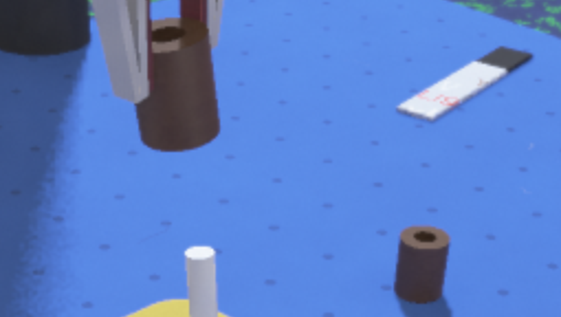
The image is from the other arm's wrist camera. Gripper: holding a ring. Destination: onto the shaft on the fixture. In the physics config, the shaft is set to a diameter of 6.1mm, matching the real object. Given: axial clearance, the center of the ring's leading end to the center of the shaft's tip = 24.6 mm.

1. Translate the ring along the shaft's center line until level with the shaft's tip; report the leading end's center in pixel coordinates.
(188,249)

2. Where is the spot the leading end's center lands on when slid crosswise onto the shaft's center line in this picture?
(192,135)

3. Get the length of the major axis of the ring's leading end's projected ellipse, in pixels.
81 px

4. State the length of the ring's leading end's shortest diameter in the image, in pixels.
36 px

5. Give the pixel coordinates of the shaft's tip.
(199,252)

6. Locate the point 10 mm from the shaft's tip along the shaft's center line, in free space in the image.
(196,206)

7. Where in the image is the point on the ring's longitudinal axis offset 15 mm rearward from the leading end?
(169,58)

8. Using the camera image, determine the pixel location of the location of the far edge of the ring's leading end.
(179,115)

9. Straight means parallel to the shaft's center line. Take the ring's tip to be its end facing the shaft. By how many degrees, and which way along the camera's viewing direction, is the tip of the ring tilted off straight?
6° away from the camera

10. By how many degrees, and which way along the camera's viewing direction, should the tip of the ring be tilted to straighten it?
6° toward the camera

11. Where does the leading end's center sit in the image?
(180,133)

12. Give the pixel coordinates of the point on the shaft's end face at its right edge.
(214,251)

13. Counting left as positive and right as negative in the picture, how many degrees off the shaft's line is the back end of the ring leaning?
4°
